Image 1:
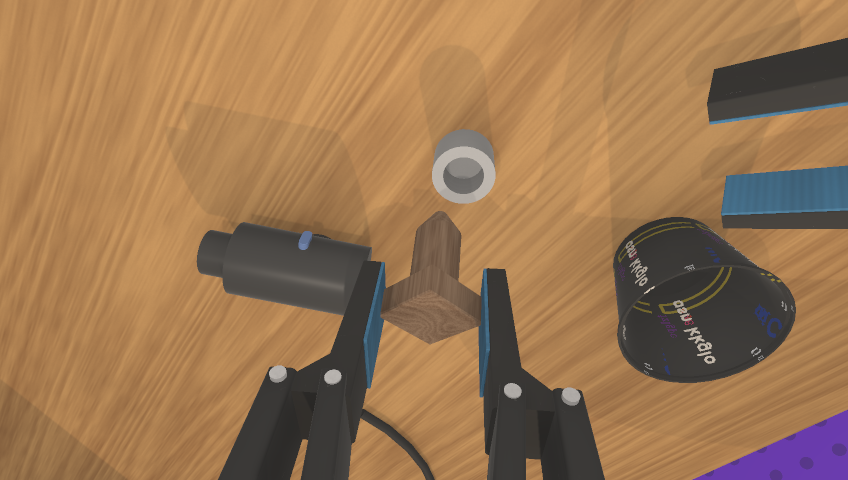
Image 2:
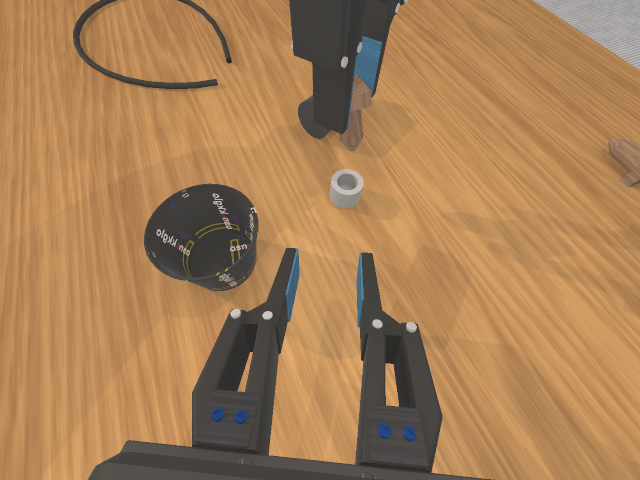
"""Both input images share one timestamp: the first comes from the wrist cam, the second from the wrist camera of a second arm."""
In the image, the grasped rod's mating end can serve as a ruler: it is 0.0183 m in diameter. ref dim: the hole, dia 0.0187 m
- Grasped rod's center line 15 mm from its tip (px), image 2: (350, 132)
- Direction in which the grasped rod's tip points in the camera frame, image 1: [0.10, -0.78, 0.61]
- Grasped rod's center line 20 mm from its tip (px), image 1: (436, 253)
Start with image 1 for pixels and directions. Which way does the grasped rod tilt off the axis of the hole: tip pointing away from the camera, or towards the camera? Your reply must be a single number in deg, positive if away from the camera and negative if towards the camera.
-17
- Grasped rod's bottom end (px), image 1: (440, 215)
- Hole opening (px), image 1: (463, 176)
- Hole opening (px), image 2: (347, 181)
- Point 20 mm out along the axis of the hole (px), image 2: (350, 166)
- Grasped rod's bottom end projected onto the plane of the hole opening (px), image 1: (443, 182)
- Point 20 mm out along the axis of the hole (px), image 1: (462, 197)
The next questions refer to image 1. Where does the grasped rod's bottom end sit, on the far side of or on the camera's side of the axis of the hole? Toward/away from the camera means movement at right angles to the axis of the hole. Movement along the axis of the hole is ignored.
Far side
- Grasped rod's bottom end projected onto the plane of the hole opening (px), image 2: (348, 173)
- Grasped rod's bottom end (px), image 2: (353, 149)
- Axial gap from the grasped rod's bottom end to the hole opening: 29.4 mm
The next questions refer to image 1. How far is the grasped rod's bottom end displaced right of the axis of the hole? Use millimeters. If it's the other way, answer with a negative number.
-8.9
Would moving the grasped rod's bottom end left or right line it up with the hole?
Right
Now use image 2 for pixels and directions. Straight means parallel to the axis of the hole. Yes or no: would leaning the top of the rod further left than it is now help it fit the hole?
no
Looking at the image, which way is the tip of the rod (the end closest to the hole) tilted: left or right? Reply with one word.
right
